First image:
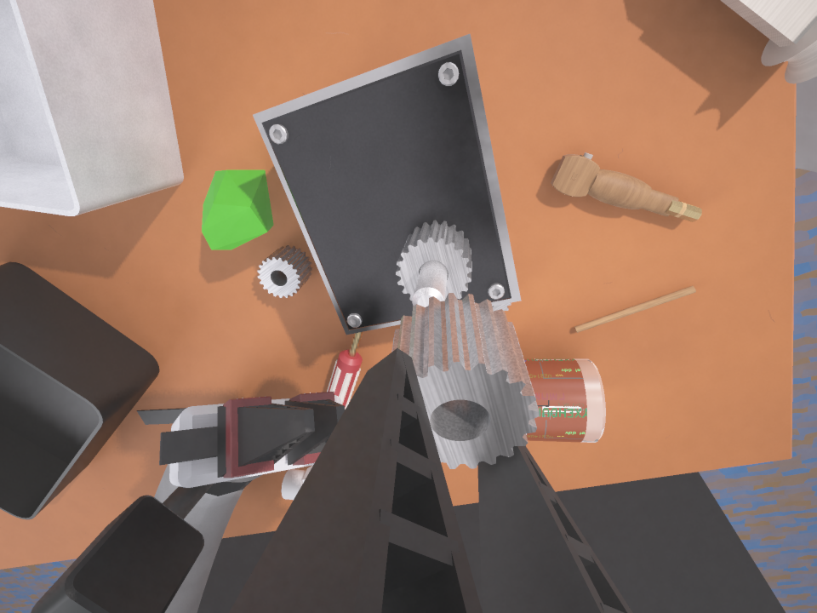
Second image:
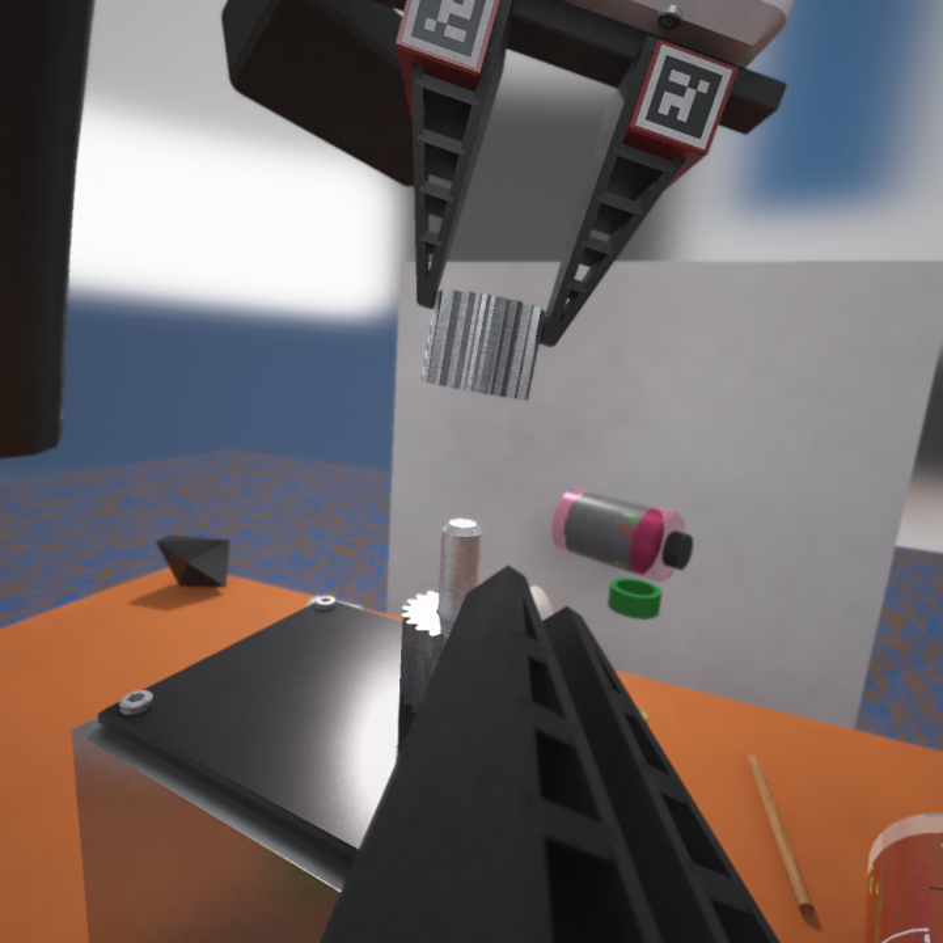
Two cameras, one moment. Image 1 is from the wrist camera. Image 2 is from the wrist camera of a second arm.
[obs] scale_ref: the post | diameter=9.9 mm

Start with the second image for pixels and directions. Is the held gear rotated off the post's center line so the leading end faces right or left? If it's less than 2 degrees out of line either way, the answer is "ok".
left
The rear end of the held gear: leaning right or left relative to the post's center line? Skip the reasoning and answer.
right
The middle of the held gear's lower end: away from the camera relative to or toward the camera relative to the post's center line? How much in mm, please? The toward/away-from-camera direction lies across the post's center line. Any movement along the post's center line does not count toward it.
away, 10.8 mm
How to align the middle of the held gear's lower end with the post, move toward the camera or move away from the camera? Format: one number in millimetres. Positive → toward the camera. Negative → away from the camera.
10.8
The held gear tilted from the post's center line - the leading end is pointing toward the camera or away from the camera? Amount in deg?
0 degrees
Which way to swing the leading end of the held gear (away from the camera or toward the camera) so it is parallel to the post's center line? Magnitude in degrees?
0 degrees
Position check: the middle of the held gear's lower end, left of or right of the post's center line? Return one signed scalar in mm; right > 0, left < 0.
0.8
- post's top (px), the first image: (427, 304)
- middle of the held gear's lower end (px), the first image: (454, 345)
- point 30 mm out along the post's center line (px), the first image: (416, 363)
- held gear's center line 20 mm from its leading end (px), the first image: (459, 415)
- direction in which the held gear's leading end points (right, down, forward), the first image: [0.05, -0.54, 0.84]
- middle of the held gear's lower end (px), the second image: (475, 390)
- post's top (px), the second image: (463, 523)
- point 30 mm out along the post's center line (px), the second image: (471, 398)
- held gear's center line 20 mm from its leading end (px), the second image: (489, 308)
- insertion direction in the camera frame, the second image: [-0.07, 0.98, 0.19]
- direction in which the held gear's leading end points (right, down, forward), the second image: [-0.17, 0.97, 0.18]
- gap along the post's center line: 31.5 mm
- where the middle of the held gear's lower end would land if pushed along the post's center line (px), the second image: (466, 511)
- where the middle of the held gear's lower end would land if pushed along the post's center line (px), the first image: (457, 285)
